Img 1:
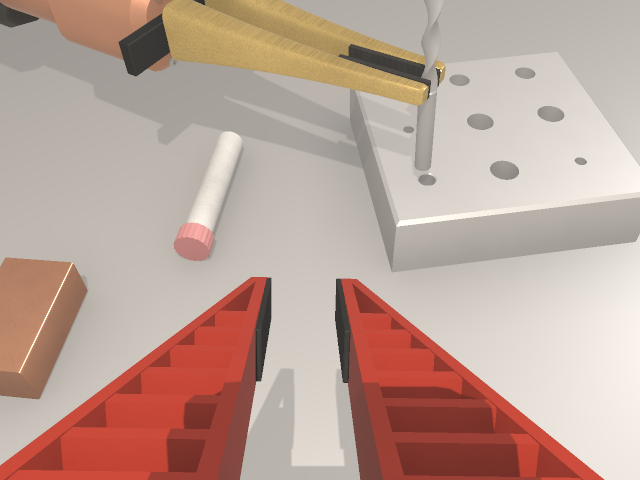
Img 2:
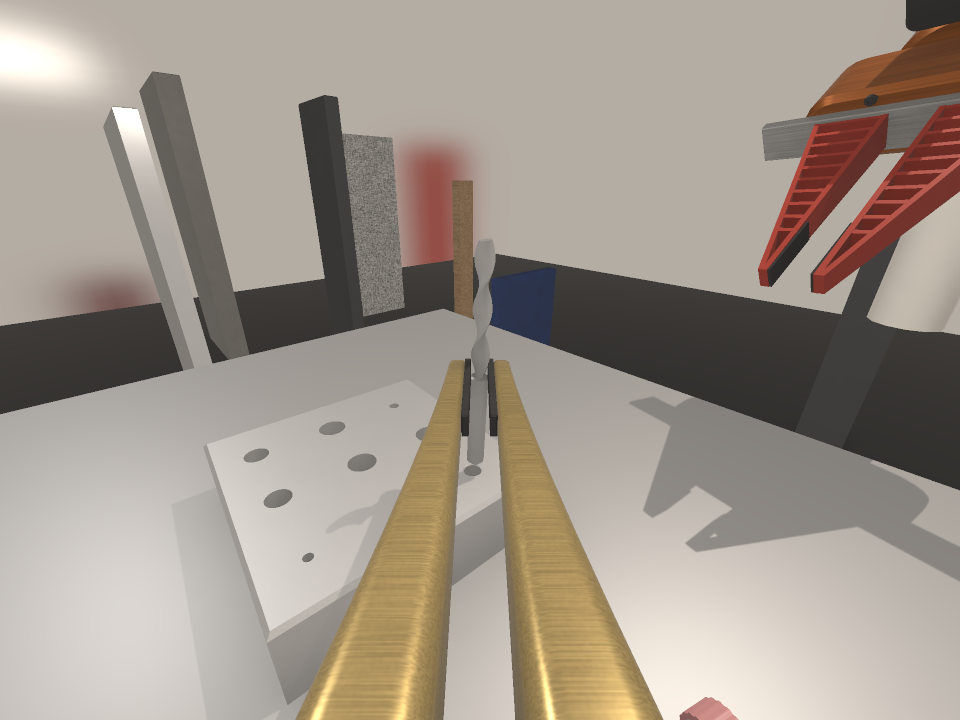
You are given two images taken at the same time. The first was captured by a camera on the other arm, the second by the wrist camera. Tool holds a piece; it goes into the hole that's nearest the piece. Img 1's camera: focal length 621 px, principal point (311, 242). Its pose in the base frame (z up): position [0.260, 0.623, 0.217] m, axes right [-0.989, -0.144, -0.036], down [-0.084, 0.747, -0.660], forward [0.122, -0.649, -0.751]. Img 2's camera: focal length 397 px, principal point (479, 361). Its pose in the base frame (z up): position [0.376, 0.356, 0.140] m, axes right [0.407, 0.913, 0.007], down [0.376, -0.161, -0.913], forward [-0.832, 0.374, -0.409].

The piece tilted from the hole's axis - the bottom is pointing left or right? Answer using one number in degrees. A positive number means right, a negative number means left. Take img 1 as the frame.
3

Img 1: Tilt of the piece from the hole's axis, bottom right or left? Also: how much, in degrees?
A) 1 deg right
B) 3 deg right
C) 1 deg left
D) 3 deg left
B

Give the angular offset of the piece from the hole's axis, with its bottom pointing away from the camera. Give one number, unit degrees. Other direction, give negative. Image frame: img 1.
1

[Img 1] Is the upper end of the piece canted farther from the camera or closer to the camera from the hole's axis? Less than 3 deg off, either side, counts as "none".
none

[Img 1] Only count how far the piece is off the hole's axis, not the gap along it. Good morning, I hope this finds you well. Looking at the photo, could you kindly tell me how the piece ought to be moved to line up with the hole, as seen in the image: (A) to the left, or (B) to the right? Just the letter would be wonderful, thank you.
B

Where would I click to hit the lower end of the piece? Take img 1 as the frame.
(422, 166)

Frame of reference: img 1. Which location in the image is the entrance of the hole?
(427, 179)

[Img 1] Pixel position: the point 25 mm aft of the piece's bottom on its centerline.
(425, 121)

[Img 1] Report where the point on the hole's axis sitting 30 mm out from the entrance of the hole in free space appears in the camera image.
(434, 125)

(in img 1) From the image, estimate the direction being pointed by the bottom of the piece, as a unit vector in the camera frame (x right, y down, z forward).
[0.08, 0.65, 0.76]

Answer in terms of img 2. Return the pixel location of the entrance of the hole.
(472, 469)

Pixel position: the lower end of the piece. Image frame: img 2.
(475, 459)

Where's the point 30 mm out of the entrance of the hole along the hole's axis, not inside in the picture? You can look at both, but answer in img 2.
(472, 411)

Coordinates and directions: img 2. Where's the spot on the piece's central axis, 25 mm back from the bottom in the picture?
(477, 411)

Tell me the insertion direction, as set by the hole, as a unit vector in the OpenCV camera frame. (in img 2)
[-0.01, 0.91, 0.41]

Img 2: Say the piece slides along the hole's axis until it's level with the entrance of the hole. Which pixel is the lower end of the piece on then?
(475, 473)

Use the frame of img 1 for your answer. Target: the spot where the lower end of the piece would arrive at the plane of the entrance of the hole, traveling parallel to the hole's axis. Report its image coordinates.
(421, 178)

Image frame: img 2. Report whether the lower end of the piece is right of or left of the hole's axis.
Right
